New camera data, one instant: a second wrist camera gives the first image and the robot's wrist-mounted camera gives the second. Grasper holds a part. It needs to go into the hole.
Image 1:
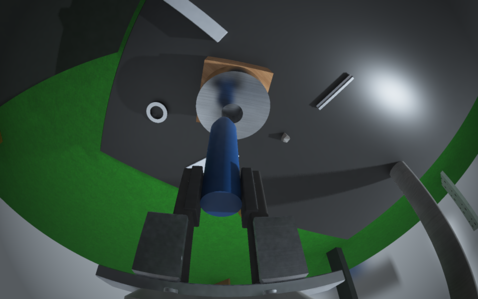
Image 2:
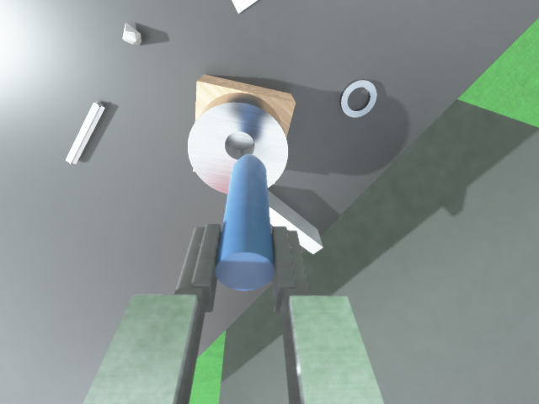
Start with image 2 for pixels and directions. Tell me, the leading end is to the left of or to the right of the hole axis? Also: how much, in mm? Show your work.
Leading end at (249,163), hole at (239,146)
Gap along the axis ≈ 27.0 mm
Pushed straight in, it lands at (250,148)
Its miss has a component of 10.6 px right
Scale that way ≈ 1.23 px/mm
Offset = 10.6 / 1.23 = 8.6 mm
Final answer: Right, 8.6 mm
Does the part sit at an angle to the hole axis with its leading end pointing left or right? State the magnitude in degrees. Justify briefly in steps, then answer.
Leading end at (249,163)
50 mm back along its center line: (247,203)
If it were straight, that would be at (247,203)
The difference has a component of 0.0 px left
At about 1.78 px/mm, that's 0.0 / 1.78 = 0.0 mm
Its back end leans asin(0.0 / 50) = 0° that way
Final answer: 0°
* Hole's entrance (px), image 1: (232,113)
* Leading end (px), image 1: (223,123)
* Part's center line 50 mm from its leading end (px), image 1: (222,153)
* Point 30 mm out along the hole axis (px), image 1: (232,126)
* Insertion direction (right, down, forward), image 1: [-0.05, -0.58, 0.82]
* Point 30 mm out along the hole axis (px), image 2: (237,162)
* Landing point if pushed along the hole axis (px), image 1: (224,112)
